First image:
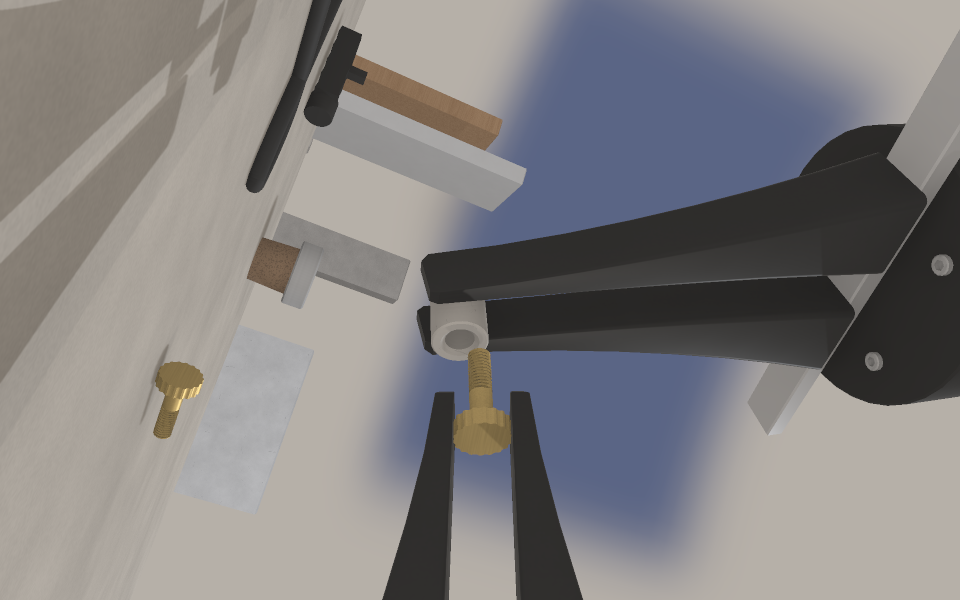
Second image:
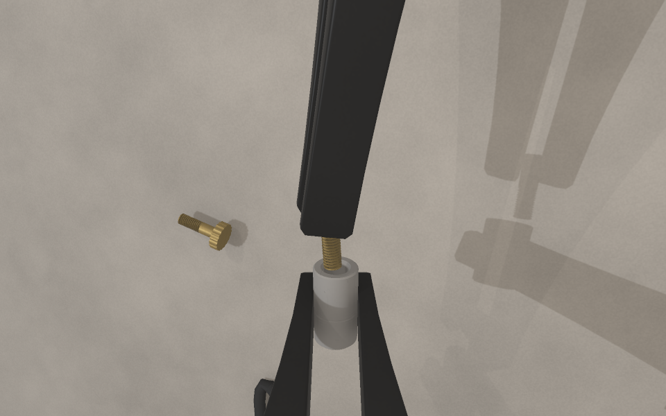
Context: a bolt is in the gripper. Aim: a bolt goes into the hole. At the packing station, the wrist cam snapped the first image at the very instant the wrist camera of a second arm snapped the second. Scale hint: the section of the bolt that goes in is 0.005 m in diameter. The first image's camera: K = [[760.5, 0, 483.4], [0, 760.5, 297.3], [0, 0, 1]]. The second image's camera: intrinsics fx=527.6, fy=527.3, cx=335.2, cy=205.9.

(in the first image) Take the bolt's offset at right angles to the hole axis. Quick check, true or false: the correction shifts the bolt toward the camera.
True
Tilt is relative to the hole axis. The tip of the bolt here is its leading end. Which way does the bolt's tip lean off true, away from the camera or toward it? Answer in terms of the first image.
Toward
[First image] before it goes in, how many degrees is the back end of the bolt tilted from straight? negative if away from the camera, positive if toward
-3°
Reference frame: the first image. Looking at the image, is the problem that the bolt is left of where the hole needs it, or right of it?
It's right of it.
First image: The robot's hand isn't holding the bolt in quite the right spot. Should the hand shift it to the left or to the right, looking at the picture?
It should shift it to the left.
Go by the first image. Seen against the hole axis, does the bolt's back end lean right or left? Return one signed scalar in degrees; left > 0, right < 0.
+2
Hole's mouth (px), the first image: (459, 342)
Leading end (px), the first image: (479, 354)
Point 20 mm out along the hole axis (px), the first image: (464, 417)
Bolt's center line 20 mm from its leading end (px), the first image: (482, 433)
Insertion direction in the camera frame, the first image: [-0.06, -0.69, 0.72]
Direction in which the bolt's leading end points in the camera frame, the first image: [-0.04, -0.73, 0.68]
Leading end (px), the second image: (332, 266)
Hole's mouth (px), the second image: (335, 266)
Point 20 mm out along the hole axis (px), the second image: (335, 200)
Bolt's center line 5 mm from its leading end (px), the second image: (331, 249)
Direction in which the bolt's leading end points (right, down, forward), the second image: [0.06, 0.92, 0.39]
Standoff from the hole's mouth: 2.6 mm
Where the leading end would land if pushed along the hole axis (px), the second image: (332, 274)
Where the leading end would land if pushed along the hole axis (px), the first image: (478, 345)
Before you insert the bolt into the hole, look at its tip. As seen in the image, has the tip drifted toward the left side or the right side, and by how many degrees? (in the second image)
The right side, 3 degrees
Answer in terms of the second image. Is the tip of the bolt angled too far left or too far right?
Too far right
